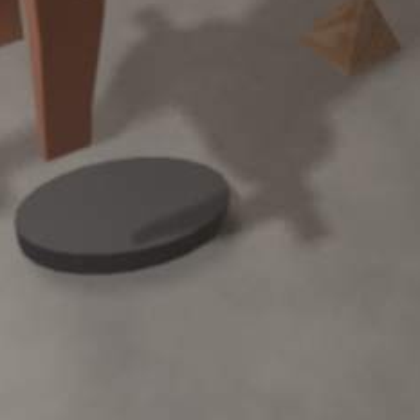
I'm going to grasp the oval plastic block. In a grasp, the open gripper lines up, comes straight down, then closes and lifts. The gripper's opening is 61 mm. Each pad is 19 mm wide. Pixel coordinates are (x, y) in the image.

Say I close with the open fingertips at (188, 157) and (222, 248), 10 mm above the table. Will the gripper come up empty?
No
